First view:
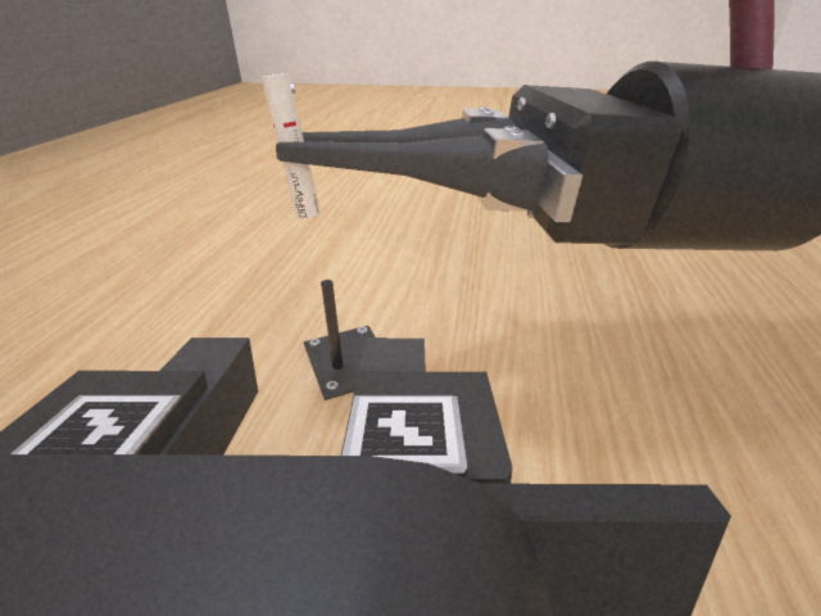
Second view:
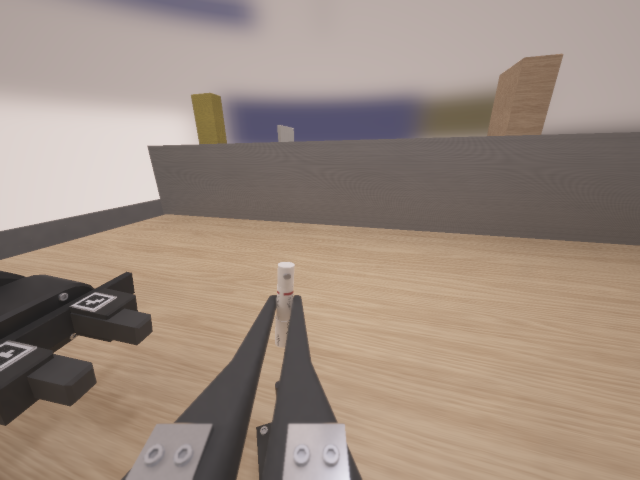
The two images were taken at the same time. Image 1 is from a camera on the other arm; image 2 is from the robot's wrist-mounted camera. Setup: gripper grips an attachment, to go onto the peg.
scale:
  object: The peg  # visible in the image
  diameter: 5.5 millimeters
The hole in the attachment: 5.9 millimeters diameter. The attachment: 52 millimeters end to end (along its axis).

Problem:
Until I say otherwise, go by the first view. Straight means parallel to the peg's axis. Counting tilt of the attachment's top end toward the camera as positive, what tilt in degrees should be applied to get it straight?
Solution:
6°

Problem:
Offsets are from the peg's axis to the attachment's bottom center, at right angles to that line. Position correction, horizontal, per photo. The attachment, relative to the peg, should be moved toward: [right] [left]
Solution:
Right

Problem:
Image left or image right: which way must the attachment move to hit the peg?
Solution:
Image right

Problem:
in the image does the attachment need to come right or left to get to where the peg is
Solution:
right

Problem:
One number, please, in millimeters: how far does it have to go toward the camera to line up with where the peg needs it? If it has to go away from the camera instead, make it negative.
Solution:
+5 mm

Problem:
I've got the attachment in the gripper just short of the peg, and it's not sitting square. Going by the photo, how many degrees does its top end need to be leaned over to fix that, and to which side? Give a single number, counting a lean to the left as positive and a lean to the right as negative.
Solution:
-5°
